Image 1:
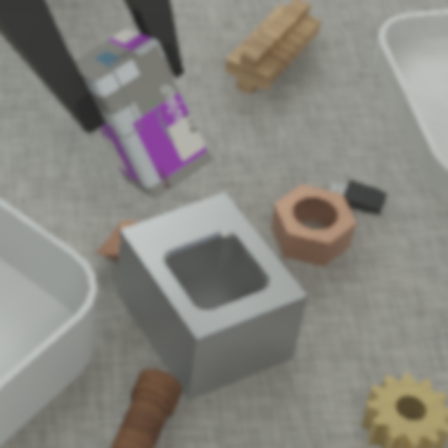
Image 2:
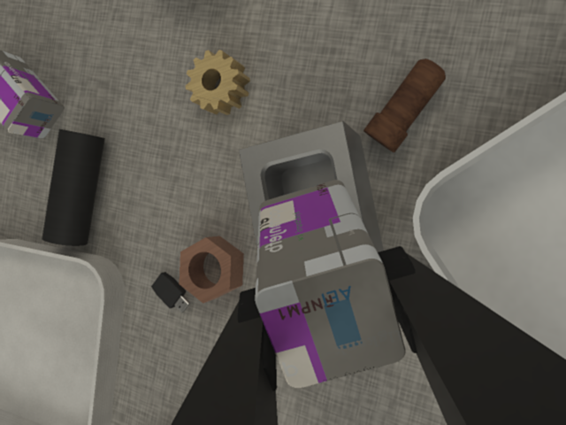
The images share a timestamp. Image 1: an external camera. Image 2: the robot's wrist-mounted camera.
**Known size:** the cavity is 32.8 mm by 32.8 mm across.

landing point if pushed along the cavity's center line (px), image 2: [343, 225]
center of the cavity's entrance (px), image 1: [216, 269]
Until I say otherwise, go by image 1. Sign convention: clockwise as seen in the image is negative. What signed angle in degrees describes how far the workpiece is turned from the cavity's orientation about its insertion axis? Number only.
2
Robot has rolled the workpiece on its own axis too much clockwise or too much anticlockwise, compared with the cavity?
anticlockwise
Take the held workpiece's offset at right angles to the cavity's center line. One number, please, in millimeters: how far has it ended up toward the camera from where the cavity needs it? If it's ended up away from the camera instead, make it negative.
-4.8 mm
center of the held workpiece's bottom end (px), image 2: [311, 228]
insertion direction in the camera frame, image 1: [0.04, 0.71, 0.70]
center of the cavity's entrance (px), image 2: [300, 193]
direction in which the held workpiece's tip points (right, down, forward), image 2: [-0.03, -0.38, 0.93]
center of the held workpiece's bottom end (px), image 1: [167, 169]
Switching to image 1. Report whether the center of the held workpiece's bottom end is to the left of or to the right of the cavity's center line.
left
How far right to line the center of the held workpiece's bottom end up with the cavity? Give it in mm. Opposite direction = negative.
23.8
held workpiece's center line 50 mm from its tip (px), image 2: [330, 316]
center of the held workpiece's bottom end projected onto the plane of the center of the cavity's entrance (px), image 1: [159, 253]
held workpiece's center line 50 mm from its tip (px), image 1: [116, 63]
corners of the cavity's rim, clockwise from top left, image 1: [161, 255], [229, 230], [271, 284], [201, 311]
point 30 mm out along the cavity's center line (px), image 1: [223, 221]
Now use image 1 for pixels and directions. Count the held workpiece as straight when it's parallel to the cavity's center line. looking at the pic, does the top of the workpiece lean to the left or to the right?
left
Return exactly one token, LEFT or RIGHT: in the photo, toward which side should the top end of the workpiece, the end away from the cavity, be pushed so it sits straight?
RIGHT
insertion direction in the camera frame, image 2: [0.34, 0.00, 0.94]
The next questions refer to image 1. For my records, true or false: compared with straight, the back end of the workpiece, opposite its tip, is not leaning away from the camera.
False
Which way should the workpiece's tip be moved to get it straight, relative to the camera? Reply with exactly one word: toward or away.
away
